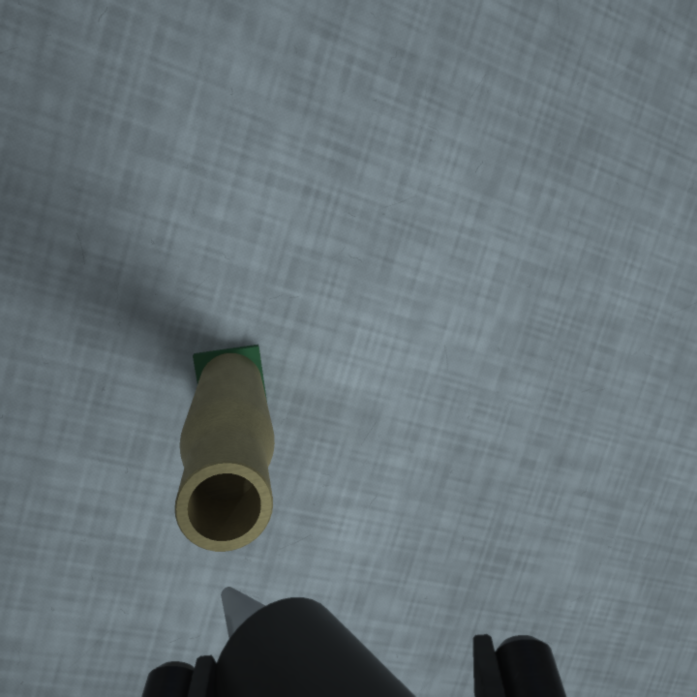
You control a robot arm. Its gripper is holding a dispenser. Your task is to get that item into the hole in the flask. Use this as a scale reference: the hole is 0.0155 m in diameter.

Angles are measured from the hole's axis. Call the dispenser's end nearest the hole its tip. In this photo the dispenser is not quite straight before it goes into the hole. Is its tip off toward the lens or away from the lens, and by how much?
Away from the lens, 5°
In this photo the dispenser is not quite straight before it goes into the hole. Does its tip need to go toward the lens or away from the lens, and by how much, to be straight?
Toward the lens, 5°
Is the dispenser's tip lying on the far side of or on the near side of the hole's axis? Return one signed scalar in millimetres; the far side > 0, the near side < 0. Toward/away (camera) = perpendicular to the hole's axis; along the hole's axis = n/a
5.8
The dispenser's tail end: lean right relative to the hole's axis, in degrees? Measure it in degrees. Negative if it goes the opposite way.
19
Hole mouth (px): [224, 507]
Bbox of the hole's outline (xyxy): [187, 473, 261, 541]
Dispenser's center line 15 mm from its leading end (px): [259, 638]
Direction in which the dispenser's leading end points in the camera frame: [-0.52, -0.06, 0.85]
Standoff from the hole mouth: 22.2 mm
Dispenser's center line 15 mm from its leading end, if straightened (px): [225, 653]
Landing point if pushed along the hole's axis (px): [229, 532]
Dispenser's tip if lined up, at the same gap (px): [222, 563]
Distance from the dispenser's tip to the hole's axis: 5.9 mm
